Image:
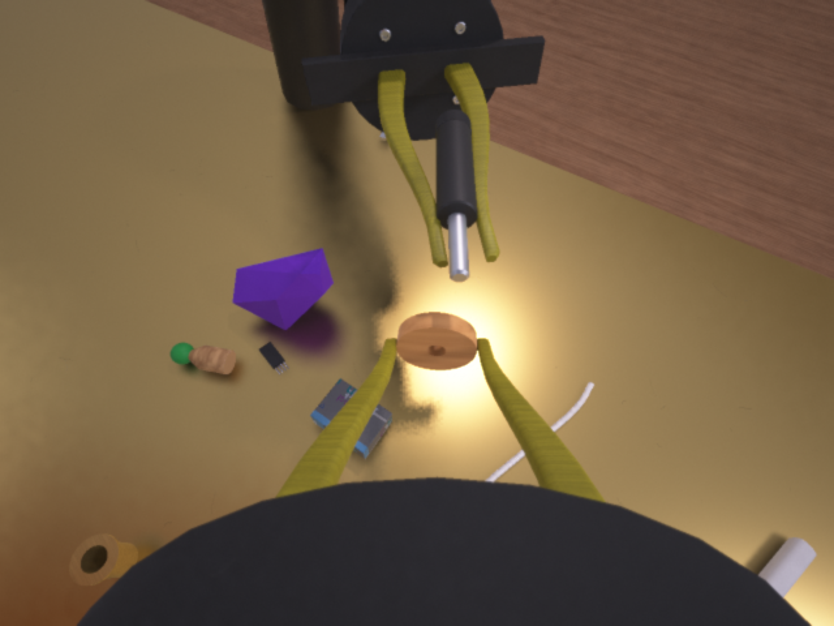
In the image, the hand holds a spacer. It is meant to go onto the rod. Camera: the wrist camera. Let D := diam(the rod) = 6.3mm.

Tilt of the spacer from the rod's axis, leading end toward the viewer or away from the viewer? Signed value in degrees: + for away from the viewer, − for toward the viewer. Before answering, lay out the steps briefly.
If it were straight, the spacer would be seen about 59° from end-on
It's seen about 56° from end-on
Its back end leans 59 - 56 = 3° toward the viewer, so its leading end points away from the viewer
=> 3
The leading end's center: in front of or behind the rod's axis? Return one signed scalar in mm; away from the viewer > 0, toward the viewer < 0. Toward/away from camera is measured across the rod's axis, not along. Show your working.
Leading end at [437, 335], rod at [459, 278]
Gap along the axis ≈ 1.2 mm
Pushed straight on, it lands at [437, 332]
Its miss has a component of 53.0 px away from the viewer
Scale that way ≈ 1.69 px/mm
Offset = 53.0 / 1.69 = 31.4 mm
=> 31.4
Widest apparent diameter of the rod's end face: 14 px
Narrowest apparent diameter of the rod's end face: 9 px
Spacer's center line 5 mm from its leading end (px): [436, 346]
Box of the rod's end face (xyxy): [452, 273, 466, 282]
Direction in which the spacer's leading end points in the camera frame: [0.08, -0.80, 0.60]
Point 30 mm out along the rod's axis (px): [463, 365]
